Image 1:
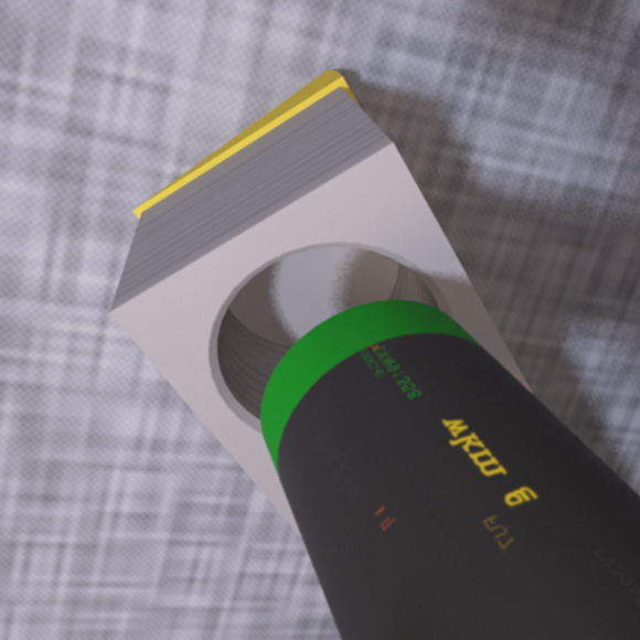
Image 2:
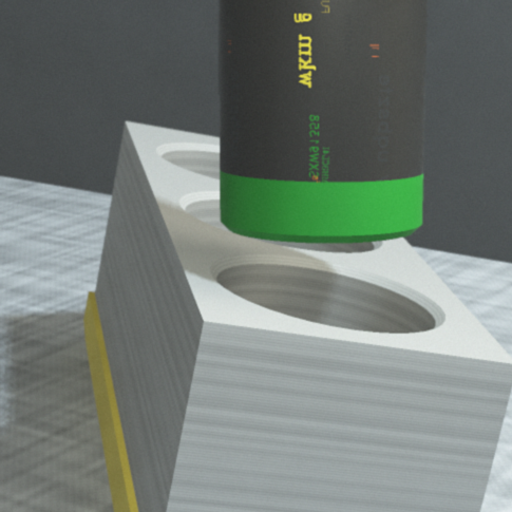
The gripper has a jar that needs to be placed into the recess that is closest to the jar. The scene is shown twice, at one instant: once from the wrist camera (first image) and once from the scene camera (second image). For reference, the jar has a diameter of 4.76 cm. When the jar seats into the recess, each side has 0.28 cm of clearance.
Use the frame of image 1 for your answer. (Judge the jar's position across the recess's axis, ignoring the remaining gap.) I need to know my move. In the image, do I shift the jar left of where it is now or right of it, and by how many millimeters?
Left of it, 5 mm

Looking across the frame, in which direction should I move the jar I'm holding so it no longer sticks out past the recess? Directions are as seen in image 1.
To the left.

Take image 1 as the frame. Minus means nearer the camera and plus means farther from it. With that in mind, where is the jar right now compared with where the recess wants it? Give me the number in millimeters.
+2 mm

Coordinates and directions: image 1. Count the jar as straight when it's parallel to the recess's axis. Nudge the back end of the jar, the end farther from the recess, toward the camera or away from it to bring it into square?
Toward the camera

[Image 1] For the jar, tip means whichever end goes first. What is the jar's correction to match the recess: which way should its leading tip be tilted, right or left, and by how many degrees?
Right, 11 degrees

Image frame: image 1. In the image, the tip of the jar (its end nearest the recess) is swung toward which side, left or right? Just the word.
left

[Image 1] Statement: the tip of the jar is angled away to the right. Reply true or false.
false
